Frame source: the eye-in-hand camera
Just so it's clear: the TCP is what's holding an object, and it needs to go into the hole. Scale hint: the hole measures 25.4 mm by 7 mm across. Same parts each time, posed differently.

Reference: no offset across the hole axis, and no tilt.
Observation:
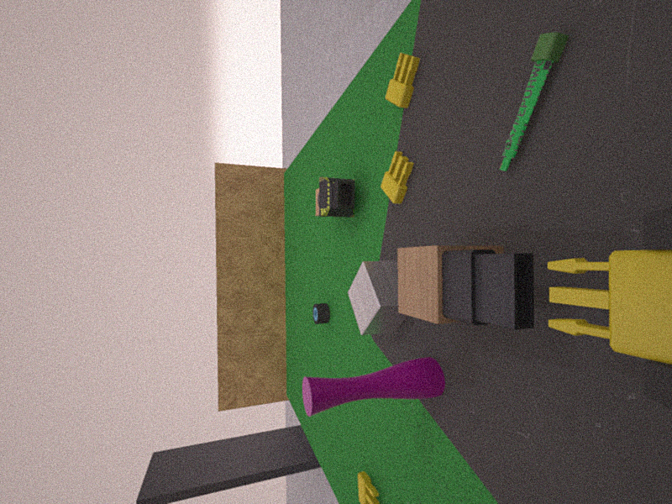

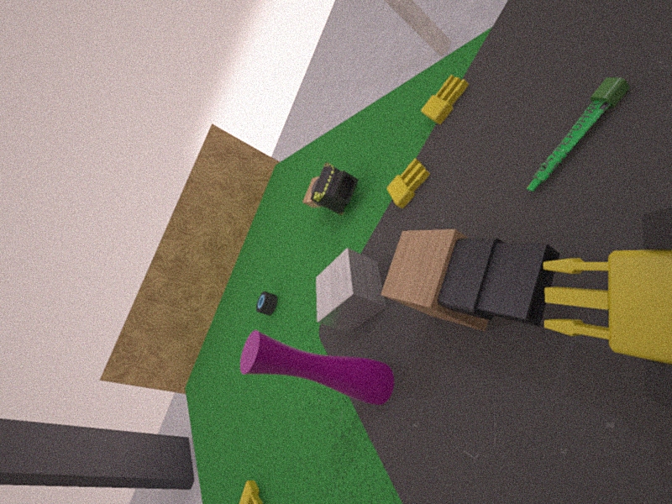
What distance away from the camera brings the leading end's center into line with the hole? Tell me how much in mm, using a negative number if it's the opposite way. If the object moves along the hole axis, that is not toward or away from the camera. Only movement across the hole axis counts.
+4.3
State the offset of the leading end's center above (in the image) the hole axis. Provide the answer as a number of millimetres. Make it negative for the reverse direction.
-2.8
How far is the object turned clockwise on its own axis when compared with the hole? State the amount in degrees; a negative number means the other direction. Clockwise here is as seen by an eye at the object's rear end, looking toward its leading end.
-22
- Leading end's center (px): (549, 294)
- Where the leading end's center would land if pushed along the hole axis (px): (535, 292)
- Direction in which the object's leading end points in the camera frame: [-0.40, 0.00, 0.91]

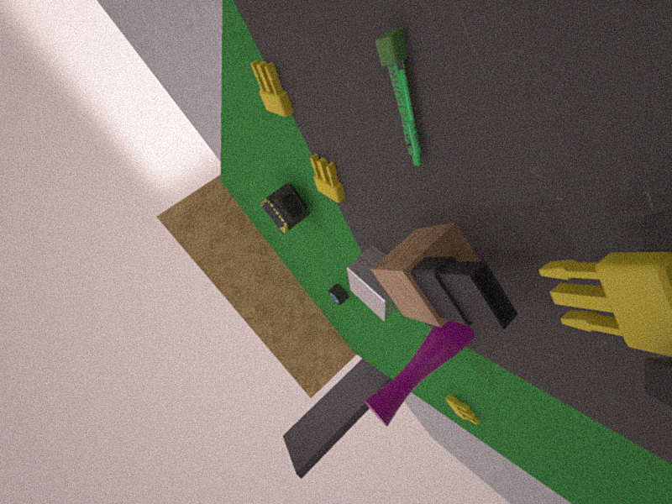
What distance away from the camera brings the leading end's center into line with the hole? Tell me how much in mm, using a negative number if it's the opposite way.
-3.7
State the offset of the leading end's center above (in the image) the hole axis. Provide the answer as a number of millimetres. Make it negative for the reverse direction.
+3.4
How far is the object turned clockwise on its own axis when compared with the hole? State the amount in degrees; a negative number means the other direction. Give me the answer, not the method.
+8
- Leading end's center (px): (556, 293)
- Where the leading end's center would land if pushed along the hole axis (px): (502, 287)
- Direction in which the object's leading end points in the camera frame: [-0.29, -0.01, 0.96]

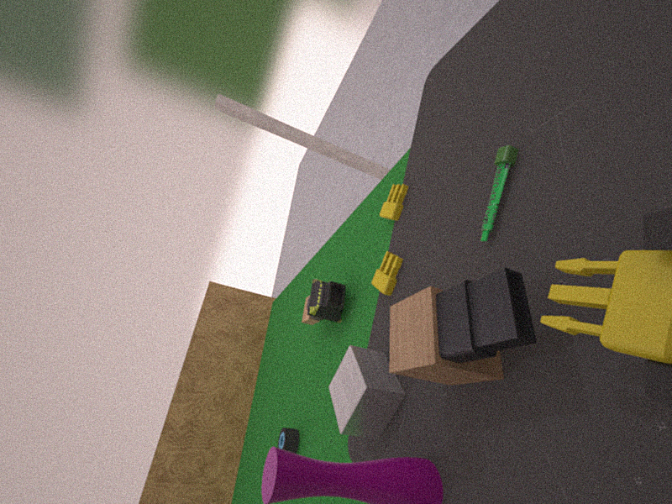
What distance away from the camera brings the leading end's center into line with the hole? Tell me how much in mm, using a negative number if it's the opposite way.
+2.0
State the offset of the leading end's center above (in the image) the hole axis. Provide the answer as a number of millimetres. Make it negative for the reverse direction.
-0.4
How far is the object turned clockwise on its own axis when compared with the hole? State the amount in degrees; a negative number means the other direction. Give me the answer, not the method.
+4
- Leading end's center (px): (554, 293)
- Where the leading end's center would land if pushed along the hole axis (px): (517, 305)
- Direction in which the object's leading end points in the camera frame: [-0.32, 0.00, 0.95]

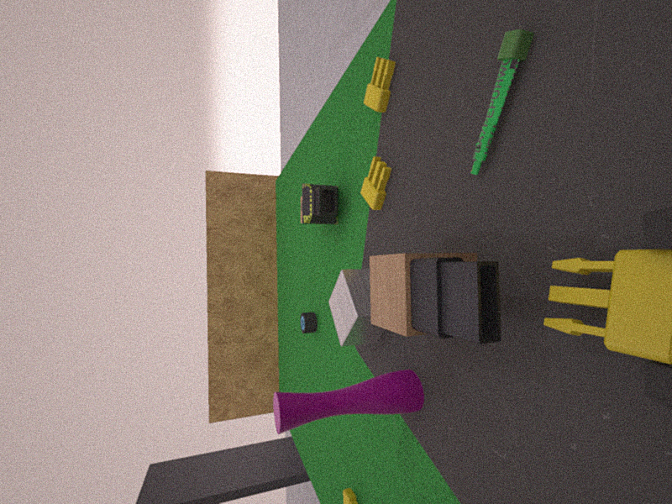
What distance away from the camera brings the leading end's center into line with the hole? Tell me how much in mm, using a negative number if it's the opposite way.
-18.4
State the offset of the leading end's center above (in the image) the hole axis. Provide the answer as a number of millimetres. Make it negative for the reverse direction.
+4.9
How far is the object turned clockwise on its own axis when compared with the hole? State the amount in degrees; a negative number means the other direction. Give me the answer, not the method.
+12
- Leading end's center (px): (554, 294)
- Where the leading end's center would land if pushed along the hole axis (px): (529, 292)
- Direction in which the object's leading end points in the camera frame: [-0.32, 0.00, 0.95]

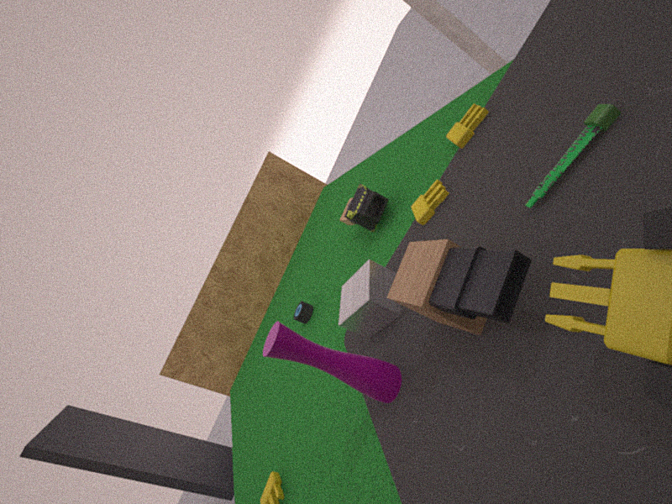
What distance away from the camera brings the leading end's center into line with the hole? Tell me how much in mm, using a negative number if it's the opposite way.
+3.2
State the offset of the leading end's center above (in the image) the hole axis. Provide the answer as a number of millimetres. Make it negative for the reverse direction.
+0.3
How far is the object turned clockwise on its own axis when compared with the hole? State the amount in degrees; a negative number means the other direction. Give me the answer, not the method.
-17
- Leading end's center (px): (555, 290)
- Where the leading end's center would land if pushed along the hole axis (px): (506, 285)
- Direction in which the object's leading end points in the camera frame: [-0.30, -0.04, 0.95]

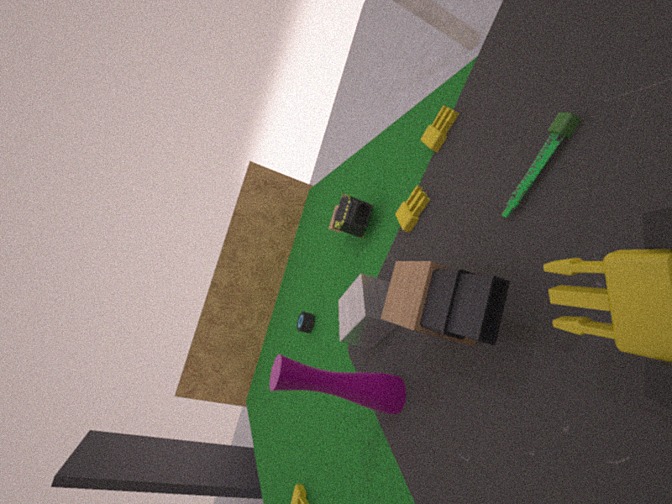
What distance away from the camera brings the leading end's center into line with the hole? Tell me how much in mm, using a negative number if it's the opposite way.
+3.5
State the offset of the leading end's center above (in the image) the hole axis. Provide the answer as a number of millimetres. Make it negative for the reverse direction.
+9.2
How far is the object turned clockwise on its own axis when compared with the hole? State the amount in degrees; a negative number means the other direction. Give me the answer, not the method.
-30
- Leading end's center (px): (554, 294)
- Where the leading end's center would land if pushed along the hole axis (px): (490, 287)
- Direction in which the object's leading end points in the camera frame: [-0.32, 0.00, 0.95]

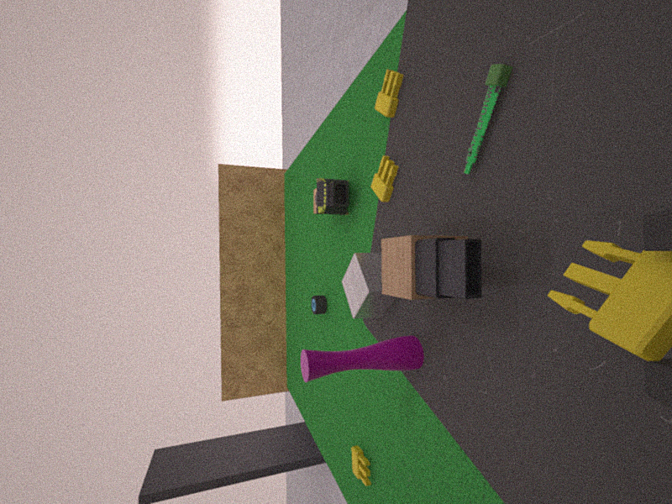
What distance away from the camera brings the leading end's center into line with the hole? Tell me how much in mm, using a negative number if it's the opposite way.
+0.6
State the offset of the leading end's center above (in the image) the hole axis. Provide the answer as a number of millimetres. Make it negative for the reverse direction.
0.0
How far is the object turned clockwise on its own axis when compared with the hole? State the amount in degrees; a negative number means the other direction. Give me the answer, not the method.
+24
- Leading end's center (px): (572, 271)
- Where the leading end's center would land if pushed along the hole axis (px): (472, 268)
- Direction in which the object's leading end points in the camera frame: [-0.09, -0.27, 0.96]
